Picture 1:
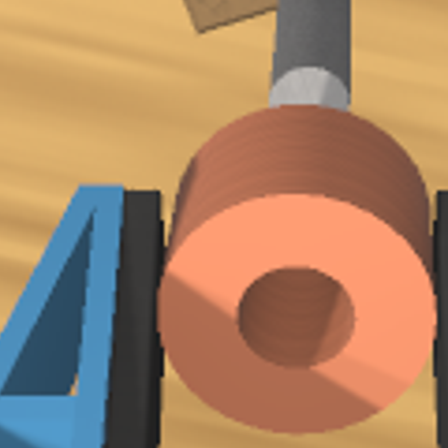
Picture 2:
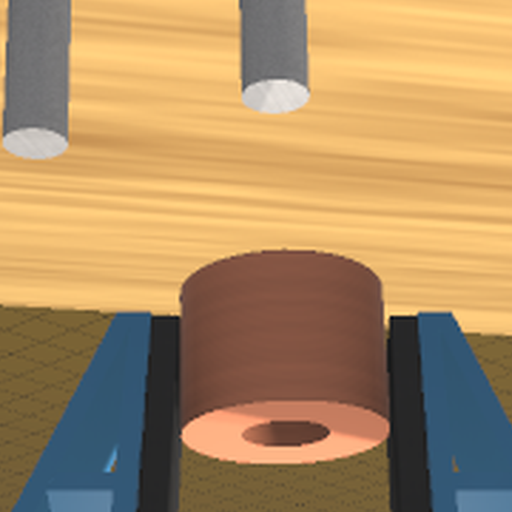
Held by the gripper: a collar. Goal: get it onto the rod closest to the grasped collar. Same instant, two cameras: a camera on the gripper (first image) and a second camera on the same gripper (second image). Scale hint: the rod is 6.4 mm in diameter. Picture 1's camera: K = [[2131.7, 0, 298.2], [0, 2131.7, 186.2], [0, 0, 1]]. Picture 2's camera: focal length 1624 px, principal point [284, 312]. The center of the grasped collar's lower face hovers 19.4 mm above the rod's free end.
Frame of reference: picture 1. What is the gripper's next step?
It's lined up and straight, so guide it straight on.
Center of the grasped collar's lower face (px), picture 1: [302, 218]
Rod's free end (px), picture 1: [309, 104]
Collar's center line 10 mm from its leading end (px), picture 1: [298, 290]
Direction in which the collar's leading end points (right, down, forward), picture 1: [0.03, -0.46, 0.89]
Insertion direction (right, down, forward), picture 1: [0.03, -0.46, 0.89]
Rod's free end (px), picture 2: [275, 96]
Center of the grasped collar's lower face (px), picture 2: [281, 289]
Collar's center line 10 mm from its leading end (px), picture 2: [284, 395]
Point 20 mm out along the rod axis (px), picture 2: [281, 294]
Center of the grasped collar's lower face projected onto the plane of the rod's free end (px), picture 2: [275, 98]
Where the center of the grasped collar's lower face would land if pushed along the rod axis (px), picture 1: [309, 100]

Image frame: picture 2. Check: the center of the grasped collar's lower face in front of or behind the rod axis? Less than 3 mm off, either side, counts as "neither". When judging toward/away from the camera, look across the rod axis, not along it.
neither
